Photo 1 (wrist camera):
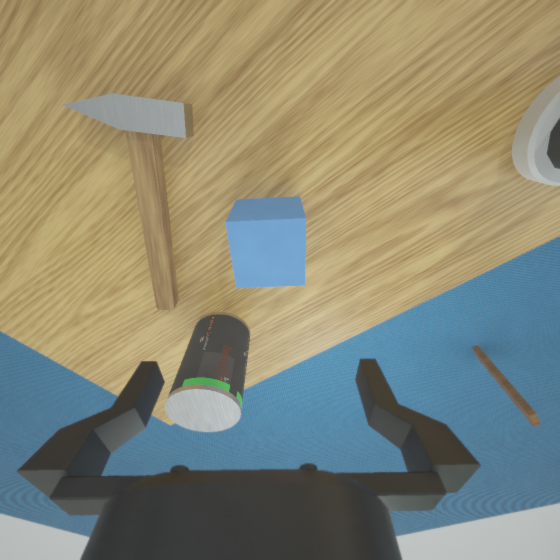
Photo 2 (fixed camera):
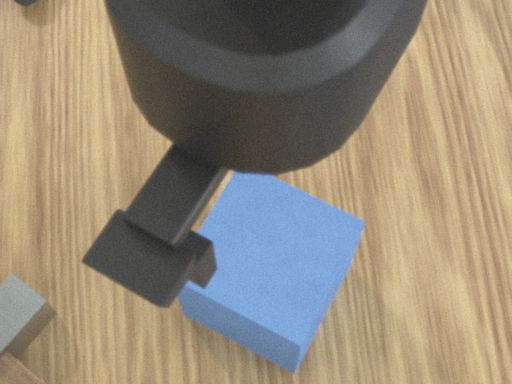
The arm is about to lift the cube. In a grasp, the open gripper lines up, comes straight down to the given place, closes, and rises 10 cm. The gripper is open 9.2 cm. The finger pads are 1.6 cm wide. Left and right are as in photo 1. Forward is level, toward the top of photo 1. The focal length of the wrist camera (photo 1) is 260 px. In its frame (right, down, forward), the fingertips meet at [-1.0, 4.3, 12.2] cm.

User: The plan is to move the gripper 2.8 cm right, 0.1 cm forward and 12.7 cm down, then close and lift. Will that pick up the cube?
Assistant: No
